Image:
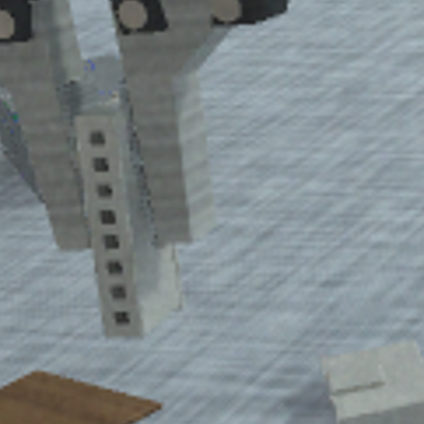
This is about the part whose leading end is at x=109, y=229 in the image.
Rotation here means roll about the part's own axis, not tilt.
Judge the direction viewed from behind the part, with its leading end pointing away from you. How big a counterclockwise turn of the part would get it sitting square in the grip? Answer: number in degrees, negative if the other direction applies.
-4
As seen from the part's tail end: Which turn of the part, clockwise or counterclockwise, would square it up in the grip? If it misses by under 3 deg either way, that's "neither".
clockwise
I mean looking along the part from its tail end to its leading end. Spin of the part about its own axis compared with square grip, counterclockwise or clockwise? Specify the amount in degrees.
counterclockwise, 4 deg
